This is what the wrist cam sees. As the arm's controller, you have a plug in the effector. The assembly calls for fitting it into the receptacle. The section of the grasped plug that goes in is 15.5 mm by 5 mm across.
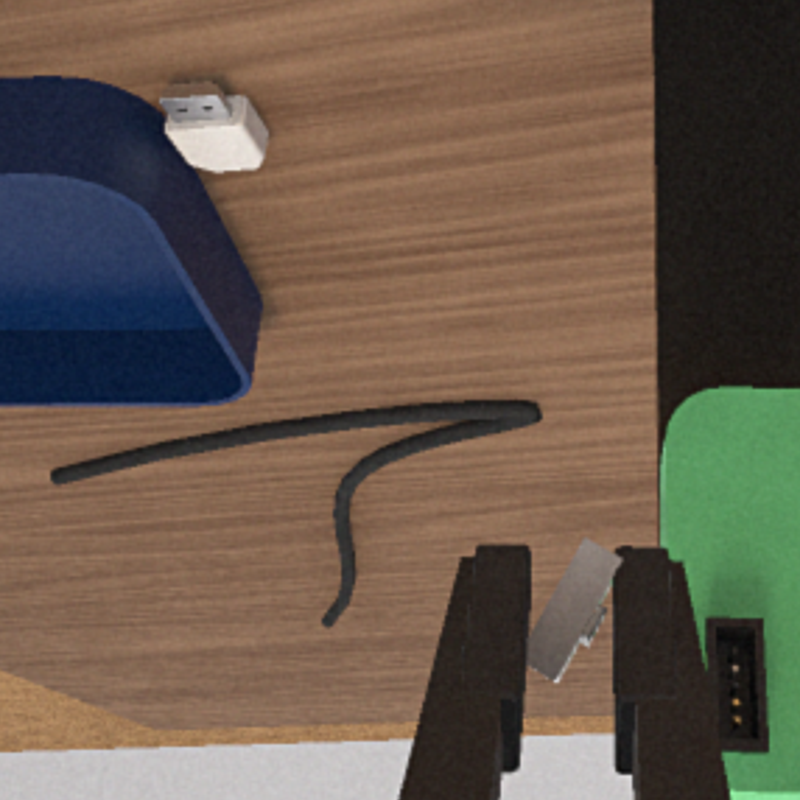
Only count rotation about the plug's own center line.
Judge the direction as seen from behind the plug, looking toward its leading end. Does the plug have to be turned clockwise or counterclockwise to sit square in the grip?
counterclockwise
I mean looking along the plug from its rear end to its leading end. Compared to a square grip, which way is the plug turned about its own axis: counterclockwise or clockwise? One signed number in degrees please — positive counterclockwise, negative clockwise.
-29
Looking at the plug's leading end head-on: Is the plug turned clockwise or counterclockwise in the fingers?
counterclockwise
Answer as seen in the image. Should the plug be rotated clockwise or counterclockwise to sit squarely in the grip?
counterclockwise
